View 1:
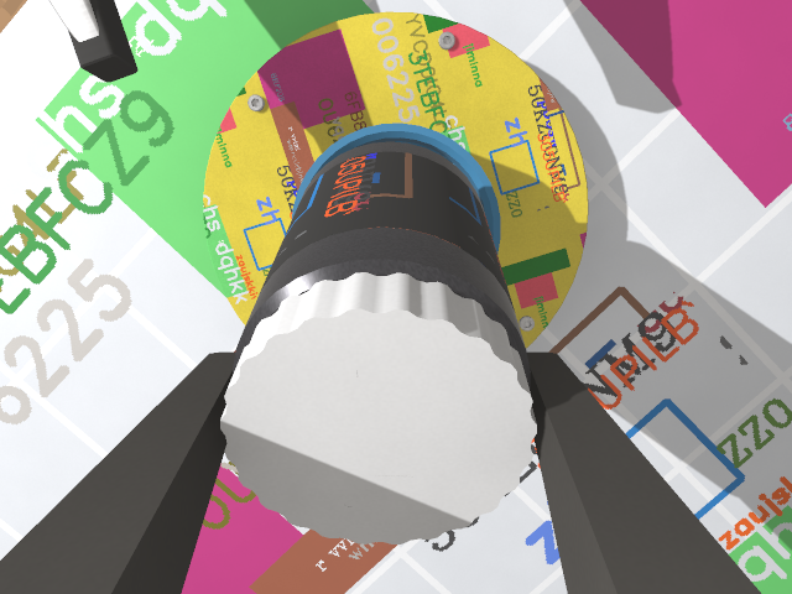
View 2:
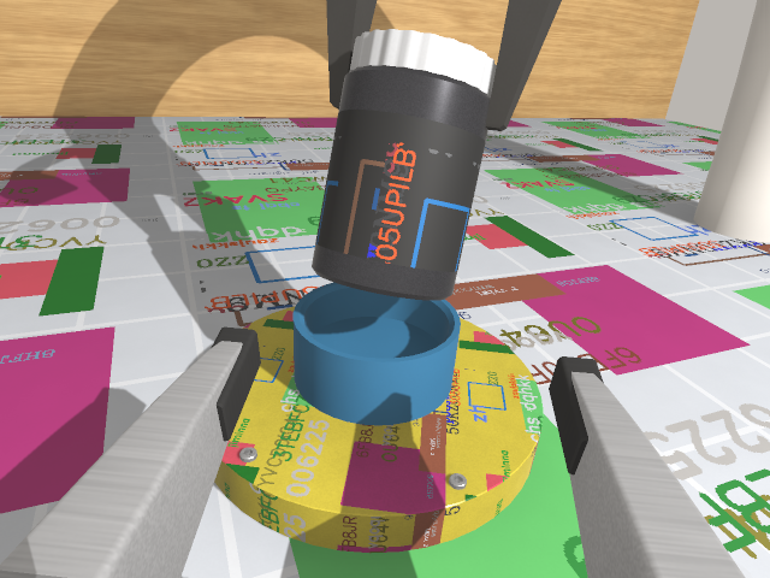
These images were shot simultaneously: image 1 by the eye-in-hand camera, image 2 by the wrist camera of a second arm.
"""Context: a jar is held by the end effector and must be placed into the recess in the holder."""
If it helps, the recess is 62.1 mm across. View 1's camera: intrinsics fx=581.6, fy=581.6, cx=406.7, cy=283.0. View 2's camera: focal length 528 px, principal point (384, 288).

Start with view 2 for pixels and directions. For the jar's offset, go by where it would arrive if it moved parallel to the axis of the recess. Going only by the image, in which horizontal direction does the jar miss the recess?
Rightward
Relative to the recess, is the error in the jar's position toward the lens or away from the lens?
Toward the lens
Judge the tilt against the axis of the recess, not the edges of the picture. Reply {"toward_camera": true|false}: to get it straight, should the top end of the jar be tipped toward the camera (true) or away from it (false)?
{"toward_camera": true}
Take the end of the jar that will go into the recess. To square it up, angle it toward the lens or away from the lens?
Away from the lens
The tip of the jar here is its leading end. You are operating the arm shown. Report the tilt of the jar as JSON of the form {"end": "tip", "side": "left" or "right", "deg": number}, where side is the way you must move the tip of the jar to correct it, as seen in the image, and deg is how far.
{"end": "tip", "side": "right", "deg": 7}
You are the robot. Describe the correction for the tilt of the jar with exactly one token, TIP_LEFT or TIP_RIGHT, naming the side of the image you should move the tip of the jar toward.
TIP_RIGHT
